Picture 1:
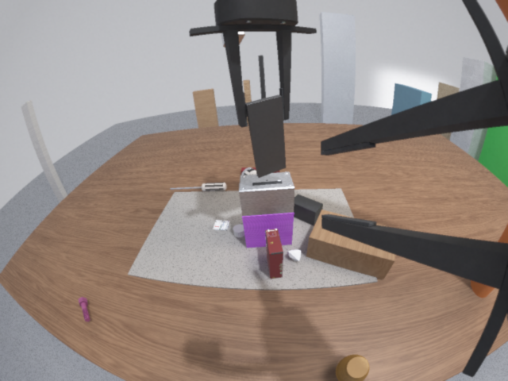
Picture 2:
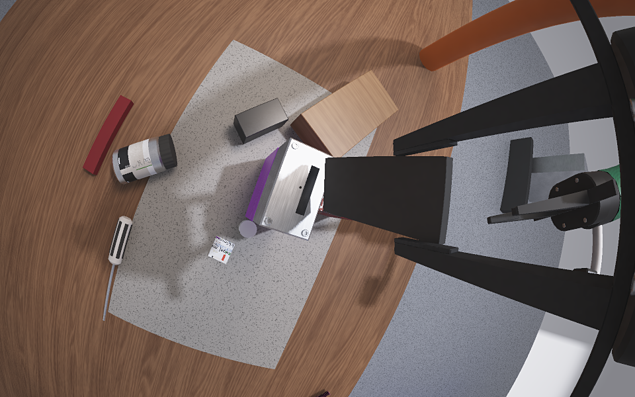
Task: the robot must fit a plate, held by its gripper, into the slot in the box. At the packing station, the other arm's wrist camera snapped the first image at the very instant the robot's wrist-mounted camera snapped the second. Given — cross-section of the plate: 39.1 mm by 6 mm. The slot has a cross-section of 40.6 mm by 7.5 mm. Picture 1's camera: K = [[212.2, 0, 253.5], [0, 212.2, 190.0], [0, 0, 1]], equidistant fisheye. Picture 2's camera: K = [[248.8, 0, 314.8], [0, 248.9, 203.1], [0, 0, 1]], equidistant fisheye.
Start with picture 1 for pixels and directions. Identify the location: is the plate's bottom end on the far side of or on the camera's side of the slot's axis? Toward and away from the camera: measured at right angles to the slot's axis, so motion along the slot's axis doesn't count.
camera's side
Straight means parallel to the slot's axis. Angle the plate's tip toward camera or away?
toward
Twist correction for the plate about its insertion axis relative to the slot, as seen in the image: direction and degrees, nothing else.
clockwise 20°
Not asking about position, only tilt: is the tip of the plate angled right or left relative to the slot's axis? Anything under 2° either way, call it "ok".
right
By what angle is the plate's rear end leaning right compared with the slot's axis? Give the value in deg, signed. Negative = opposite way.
-3
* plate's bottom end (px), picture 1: (271, 171)
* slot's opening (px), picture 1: (267, 183)
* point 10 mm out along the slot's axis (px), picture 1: (267, 176)
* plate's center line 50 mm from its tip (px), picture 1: (268, 138)
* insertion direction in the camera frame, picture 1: [0.08, 0.83, 0.56]
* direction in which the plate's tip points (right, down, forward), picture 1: [0.13, 0.71, 0.69]
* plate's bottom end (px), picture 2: (327, 184)
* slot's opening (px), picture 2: (307, 190)
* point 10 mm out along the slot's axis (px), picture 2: (312, 189)
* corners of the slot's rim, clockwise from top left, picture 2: (311, 165), (319, 168), (304, 215), (295, 212)
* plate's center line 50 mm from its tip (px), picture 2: (374, 190)
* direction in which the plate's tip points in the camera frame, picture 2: [-0.50, -0.13, 0.86]
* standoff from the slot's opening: 20.5 mm
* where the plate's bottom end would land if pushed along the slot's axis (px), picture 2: (317, 185)
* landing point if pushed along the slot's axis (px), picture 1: (272, 185)
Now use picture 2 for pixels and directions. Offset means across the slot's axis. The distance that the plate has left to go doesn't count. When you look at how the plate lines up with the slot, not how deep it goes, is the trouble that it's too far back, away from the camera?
Yes
